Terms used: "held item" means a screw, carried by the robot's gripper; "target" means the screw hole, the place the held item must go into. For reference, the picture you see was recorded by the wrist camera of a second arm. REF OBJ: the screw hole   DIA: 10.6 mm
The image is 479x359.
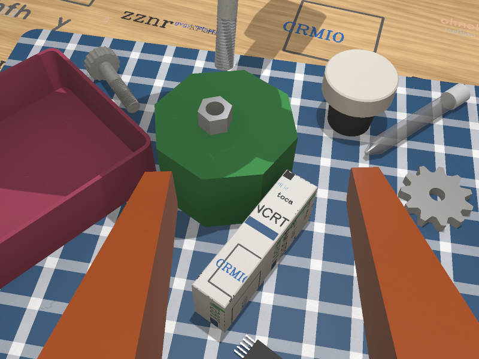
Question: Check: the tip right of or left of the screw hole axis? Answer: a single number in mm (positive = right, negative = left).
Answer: 5.1
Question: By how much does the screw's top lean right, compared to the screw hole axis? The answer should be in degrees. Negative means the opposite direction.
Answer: 3
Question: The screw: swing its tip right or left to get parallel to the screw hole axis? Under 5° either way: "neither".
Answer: neither
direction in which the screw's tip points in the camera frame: [-0.07, 0.75, 0.66]
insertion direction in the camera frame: [-0.02, 0.57, 0.82]
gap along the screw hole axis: 29.8 mm
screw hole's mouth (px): (214, 108)
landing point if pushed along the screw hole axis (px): (224, 105)
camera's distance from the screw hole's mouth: 30.3 cm
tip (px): (223, 66)
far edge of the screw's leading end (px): (223, 61)
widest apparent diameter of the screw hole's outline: 19 px
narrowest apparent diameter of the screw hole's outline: 14 px
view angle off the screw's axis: 61°
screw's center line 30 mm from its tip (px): (227, 10)
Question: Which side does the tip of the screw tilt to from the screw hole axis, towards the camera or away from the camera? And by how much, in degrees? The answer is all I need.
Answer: towards, 14°
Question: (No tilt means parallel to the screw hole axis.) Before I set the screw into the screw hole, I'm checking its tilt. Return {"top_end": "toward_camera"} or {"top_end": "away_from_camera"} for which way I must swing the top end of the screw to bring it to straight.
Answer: {"top_end": "toward_camera"}
